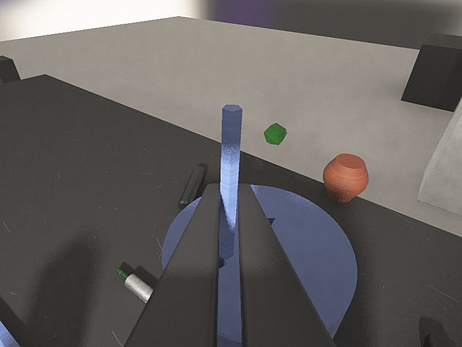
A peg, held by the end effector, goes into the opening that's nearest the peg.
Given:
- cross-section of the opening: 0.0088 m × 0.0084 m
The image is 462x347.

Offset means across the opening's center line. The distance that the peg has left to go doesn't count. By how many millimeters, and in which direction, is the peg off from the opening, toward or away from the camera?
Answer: 2 mm toward the camera
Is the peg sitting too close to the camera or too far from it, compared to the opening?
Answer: Too close
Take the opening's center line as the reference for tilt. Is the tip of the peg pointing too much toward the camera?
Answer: Yes
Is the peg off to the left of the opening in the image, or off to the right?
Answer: It's off to the right.
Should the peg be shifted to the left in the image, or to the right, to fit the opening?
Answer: It should be shifted to the left.
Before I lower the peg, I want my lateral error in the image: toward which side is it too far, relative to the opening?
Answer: The right.
